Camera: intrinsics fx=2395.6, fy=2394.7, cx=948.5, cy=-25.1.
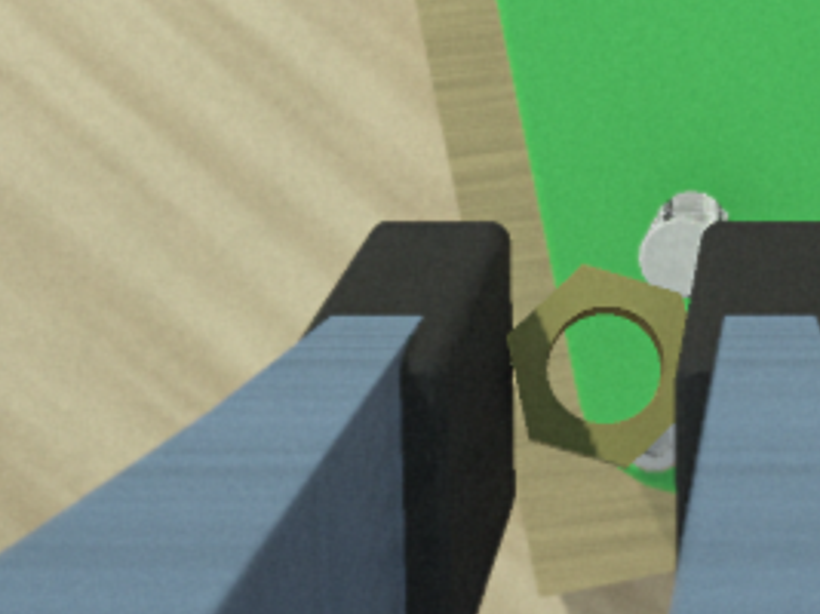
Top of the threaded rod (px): (680, 259)
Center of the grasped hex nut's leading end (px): (603, 371)
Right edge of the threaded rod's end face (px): (720, 258)
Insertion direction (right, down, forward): [-0.05, -0.05, 1.00]
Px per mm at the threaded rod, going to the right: 13.9
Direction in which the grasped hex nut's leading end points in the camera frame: [-0.16, 0.23, 0.96]
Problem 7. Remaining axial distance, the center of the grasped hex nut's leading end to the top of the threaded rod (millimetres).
Hard to tell from nearly end-on: probably 31 to 50 mm. A look from the side would help.
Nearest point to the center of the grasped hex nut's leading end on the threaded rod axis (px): (635, 375)
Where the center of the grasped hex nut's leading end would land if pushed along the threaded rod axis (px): (656, 255)
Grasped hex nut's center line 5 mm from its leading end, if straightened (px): (595, 390)
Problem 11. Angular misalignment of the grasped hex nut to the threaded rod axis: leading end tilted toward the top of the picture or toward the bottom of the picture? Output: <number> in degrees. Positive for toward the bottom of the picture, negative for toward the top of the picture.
16
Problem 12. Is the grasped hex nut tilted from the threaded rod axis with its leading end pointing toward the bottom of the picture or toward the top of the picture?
Down
